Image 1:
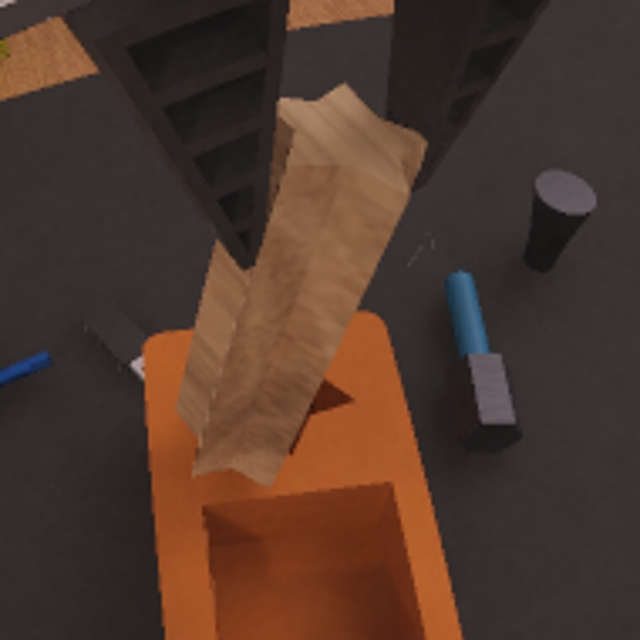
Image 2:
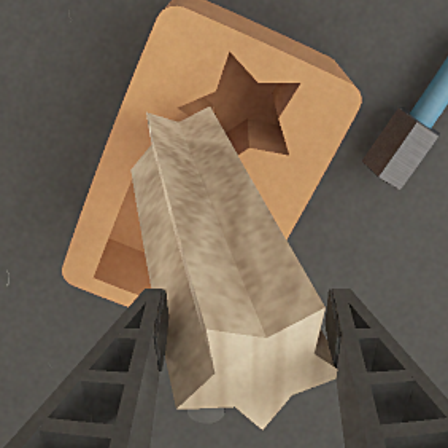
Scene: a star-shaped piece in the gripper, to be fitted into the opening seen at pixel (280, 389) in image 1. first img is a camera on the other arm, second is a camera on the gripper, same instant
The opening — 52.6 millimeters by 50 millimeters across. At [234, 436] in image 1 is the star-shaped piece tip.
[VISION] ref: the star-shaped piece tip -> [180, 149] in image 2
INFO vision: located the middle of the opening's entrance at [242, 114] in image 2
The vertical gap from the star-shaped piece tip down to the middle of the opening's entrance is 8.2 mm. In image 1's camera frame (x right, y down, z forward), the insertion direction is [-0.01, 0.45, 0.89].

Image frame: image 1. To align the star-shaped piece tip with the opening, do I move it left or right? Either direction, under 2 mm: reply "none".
Right

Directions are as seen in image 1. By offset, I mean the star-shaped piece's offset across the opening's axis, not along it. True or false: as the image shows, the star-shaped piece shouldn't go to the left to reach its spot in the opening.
True

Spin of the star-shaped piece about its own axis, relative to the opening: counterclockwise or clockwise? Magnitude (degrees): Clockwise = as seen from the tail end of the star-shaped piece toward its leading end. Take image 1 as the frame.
Counterclockwise, 25 deg

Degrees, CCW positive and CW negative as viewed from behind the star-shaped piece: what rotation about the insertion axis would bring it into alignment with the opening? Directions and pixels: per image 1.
-25°

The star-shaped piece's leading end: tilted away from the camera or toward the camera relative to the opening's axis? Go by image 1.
Toward

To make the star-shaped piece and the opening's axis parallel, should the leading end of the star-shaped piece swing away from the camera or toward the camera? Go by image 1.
Away

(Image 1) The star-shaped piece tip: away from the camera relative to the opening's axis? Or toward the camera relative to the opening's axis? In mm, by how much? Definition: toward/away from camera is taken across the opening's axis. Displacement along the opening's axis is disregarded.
Toward, 24.0 mm

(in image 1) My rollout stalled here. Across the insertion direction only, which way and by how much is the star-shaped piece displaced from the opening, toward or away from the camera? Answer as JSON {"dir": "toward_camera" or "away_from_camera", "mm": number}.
{"dir": "toward_camera", "mm": 24.0}

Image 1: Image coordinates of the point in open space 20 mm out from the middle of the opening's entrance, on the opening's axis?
[281, 357]

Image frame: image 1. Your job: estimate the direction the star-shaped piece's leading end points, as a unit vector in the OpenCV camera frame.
[-0.23, 0.50, 0.84]

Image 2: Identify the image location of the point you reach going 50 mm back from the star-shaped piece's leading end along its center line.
[202, 212]

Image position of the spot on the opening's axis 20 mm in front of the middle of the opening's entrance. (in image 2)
[244, 131]

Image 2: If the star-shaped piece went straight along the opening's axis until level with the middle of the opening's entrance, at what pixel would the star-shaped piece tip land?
[181, 142]

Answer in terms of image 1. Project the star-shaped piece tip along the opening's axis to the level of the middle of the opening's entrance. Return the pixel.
[235, 448]

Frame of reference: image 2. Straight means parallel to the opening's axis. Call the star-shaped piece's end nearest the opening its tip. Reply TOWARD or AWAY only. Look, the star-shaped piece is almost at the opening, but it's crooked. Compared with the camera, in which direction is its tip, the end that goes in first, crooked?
TOWARD
